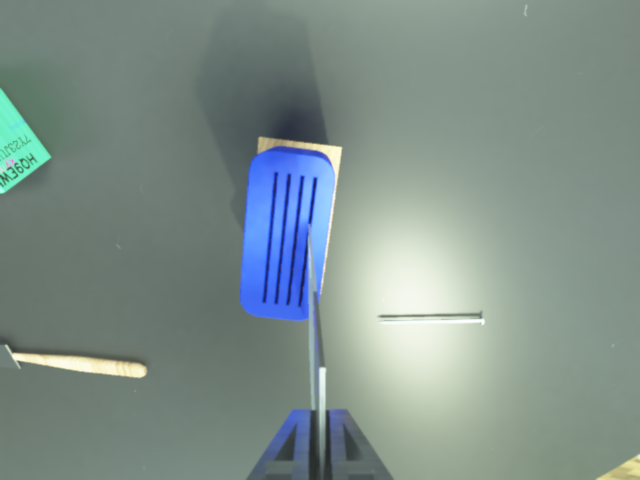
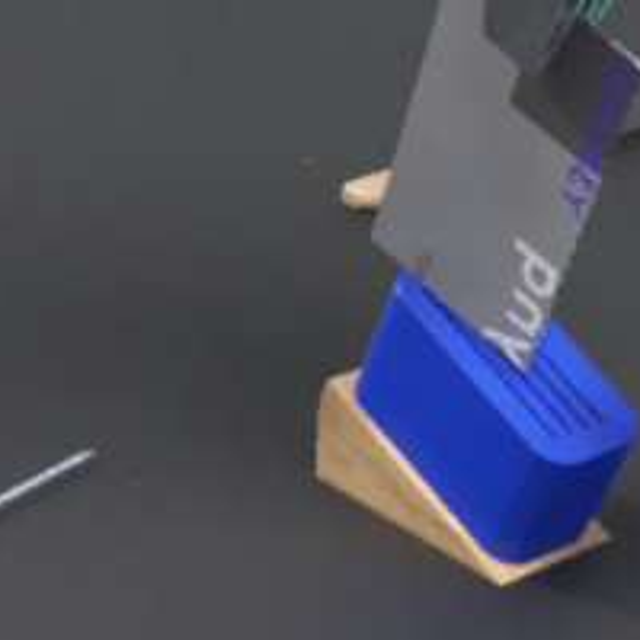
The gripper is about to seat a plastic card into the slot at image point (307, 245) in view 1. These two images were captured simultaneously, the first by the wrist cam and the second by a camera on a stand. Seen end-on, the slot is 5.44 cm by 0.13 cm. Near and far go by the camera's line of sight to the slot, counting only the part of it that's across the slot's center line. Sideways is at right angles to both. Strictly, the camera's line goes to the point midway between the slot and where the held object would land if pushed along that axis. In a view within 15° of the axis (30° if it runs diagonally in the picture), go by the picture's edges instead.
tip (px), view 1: [309, 288]
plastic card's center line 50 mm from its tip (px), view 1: [314, 368]
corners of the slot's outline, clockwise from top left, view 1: [313, 180], [316, 180], [301, 304], [298, 304]
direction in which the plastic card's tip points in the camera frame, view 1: [-0.05, -0.32, 0.95]
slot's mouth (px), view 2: [489, 361]
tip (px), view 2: [447, 303]
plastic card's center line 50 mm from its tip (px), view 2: [506, 133]
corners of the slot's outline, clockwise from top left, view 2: [424, 290], [428, 289], [557, 435], [553, 436]
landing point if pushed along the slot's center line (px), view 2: [440, 320]
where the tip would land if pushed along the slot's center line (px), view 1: [310, 283]

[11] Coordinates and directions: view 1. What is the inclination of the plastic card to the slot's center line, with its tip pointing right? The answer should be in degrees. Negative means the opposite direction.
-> -3

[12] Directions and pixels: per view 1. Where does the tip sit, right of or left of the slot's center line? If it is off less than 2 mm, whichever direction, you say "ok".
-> right

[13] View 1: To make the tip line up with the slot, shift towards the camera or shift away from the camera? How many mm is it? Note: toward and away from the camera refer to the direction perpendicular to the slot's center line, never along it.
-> towards, 16.4 mm

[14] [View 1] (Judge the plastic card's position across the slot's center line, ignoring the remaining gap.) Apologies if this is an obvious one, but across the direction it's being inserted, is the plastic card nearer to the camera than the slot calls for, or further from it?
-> further

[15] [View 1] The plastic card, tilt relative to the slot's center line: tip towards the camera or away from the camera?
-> towards

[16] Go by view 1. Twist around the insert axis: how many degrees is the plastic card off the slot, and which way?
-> 7°, counterclockwise

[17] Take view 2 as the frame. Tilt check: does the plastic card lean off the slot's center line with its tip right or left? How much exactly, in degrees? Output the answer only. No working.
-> right, 3°

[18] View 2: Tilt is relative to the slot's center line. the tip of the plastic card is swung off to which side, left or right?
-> right
